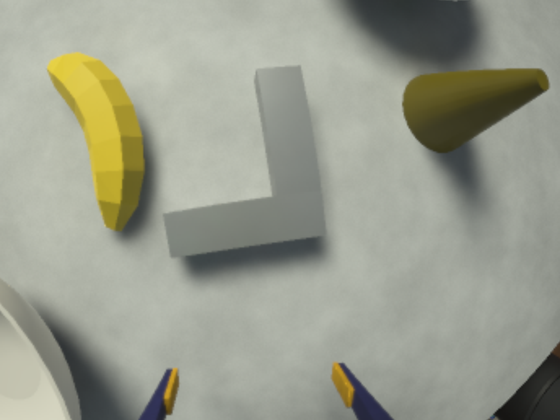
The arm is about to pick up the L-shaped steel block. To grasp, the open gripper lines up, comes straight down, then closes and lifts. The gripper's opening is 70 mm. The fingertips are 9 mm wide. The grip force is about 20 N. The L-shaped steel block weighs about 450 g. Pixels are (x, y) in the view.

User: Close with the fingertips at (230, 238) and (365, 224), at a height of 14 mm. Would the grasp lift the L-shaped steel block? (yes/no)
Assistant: no
